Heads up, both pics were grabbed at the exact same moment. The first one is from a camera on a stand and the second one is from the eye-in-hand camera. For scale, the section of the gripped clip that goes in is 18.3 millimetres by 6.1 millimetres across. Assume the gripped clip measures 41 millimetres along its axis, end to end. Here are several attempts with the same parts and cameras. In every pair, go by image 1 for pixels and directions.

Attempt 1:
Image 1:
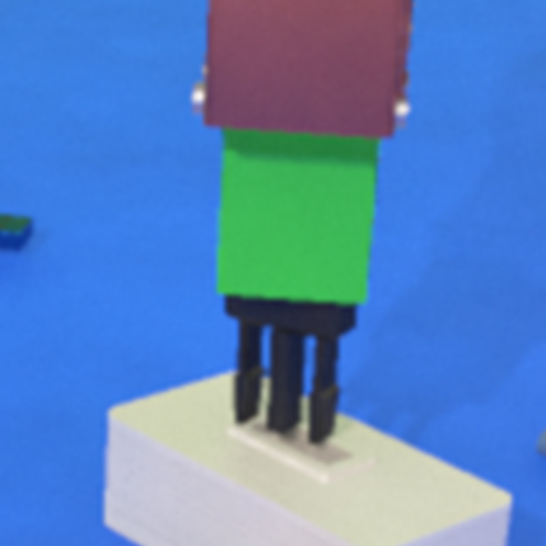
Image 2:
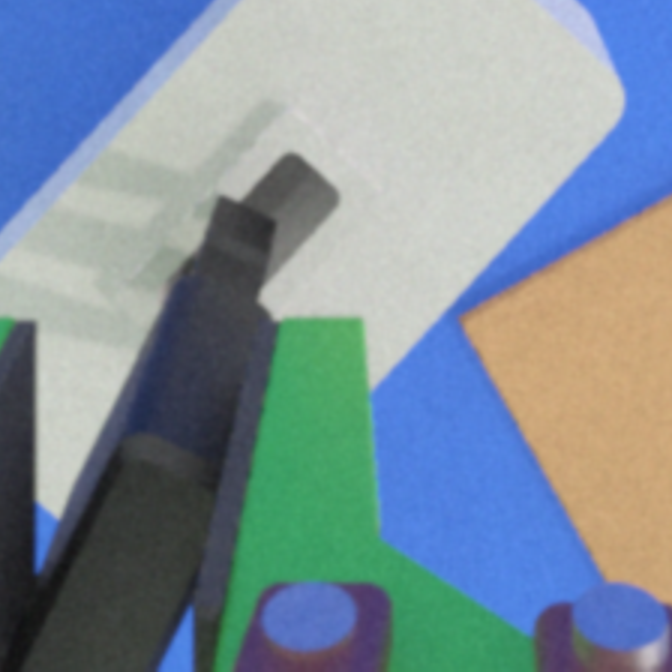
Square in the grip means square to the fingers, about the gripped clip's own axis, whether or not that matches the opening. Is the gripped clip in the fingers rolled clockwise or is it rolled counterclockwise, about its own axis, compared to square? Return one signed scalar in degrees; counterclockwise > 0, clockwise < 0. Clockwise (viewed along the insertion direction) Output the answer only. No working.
-26.3
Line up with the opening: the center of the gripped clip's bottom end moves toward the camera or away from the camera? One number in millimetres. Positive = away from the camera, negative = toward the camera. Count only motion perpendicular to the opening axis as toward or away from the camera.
-4
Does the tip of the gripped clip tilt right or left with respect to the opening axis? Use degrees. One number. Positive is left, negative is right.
-1.6
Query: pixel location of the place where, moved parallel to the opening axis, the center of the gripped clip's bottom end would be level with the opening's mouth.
[283, 430]

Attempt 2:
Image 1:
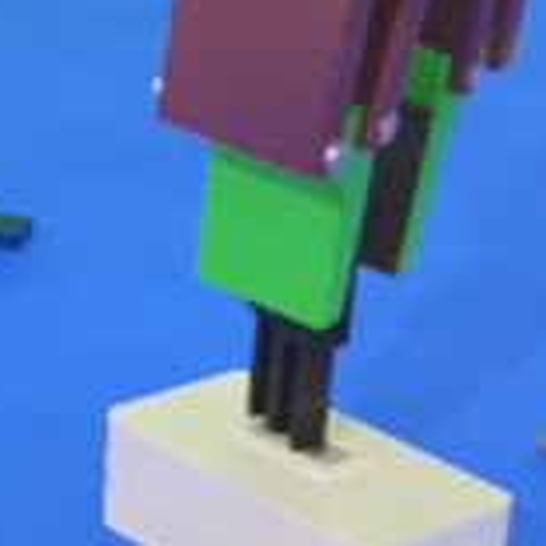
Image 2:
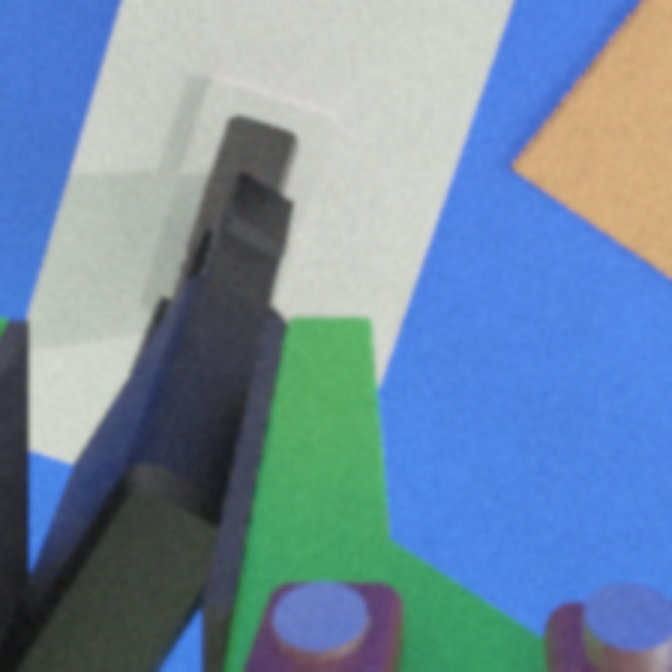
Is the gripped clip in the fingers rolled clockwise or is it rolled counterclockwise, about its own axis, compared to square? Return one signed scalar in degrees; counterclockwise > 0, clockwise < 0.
-31.2
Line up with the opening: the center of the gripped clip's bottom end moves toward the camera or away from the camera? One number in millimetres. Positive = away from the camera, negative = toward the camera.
-3
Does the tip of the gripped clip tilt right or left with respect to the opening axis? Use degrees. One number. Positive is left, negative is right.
1.3
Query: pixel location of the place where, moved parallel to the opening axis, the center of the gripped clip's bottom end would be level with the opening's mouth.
[284, 432]

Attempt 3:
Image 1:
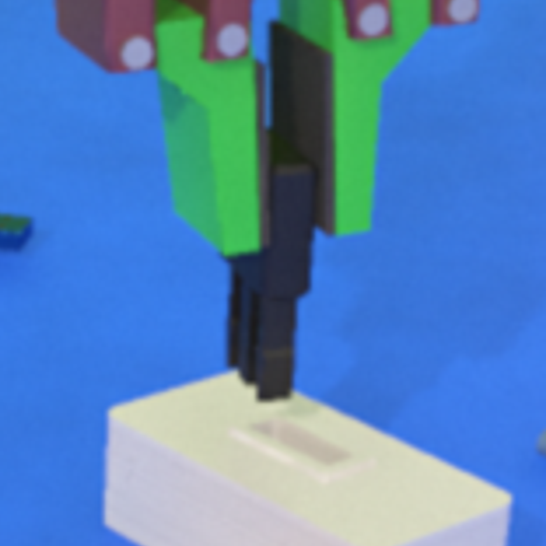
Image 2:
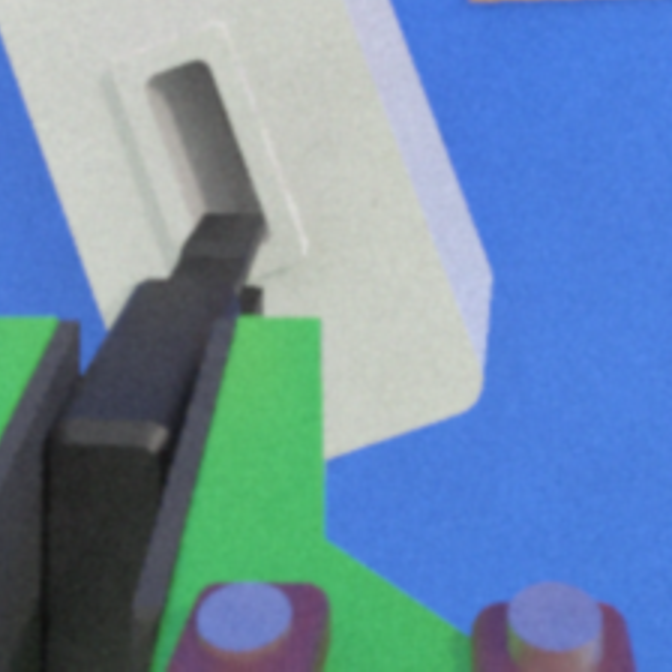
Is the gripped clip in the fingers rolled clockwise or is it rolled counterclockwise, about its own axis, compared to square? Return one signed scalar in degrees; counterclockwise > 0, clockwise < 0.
-0.1
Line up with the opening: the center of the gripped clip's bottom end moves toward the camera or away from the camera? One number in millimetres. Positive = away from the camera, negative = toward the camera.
-8
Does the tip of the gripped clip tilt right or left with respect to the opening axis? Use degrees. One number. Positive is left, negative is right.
-1.1
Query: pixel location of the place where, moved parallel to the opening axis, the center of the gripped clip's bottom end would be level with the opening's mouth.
[255, 418]

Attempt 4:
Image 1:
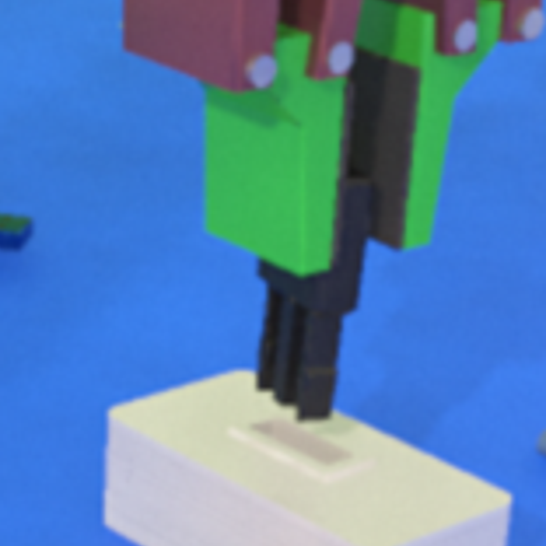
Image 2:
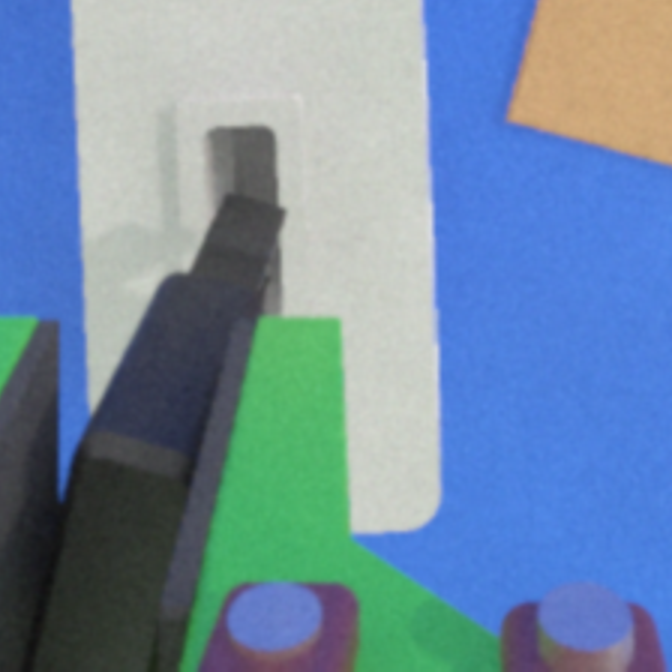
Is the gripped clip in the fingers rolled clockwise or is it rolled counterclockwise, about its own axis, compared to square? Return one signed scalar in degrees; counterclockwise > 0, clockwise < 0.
-13.5
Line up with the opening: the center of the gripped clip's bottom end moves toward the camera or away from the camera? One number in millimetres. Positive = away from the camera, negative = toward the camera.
-2
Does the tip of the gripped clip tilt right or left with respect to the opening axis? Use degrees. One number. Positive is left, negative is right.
2.1
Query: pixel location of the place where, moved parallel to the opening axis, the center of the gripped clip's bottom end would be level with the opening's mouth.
[289, 435]
